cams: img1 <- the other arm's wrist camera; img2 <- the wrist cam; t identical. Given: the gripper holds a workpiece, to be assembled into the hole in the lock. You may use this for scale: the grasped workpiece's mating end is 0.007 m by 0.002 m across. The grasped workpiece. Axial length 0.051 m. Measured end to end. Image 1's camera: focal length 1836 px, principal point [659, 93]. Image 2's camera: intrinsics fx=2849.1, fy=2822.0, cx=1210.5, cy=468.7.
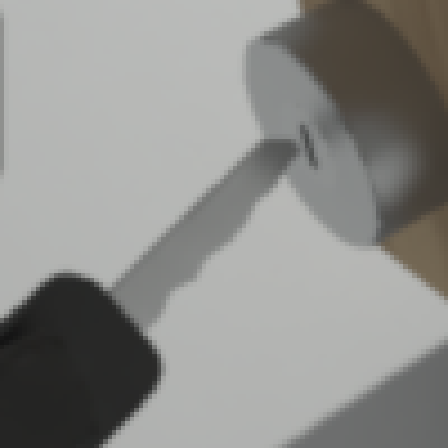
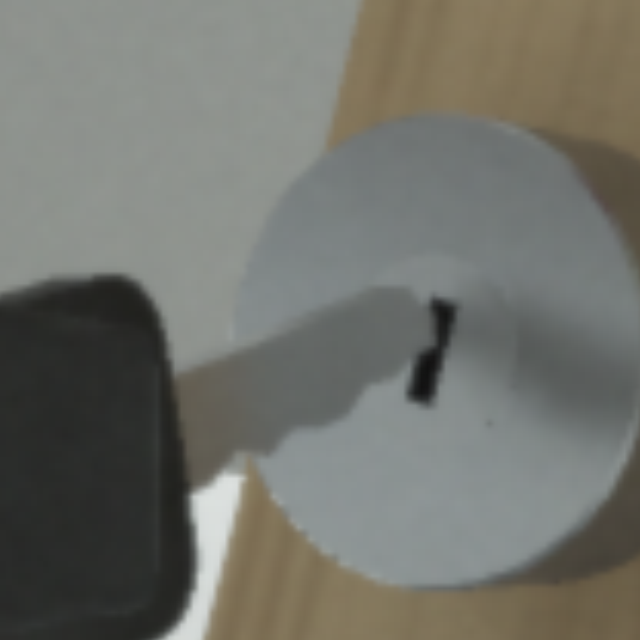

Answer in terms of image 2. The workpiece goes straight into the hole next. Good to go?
No. Tilt the workpiece's rear end 14° toward the top of the picture and 7° to the far side, pivoting on its tip. Roll it 16° clockwise, as seen from its rear end. Shift the workpiece 0.14 cm toward the bottom of the picture. Then slide it straight in.
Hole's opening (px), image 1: [308, 146]
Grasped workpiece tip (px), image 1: [293, 144]
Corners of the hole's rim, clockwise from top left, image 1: [298, 121], [307, 127], [319, 170], [310, 163]
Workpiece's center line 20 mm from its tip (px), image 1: [186, 251]
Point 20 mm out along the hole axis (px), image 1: [176, 219]
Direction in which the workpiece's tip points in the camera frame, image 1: [0.59, -0.67, 0.46]
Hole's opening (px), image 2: [431, 351]
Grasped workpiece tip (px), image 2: [420, 329]
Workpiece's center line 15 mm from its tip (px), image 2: [304, 378]
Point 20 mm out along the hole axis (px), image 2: [239, 338]
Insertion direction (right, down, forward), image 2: [0.31, 0.00, 0.95]
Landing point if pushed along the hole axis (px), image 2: [437, 331]
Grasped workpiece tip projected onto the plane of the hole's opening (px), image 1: [306, 137]
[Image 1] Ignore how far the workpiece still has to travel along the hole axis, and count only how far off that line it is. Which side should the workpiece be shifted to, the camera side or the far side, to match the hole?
The far side, 0.9 mm.
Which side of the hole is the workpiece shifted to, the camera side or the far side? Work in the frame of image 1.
The camera side, 0.9 mm.
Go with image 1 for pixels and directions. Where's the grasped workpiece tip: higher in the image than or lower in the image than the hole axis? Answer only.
Higher
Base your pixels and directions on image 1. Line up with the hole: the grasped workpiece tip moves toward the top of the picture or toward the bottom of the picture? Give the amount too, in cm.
0.11 cm down
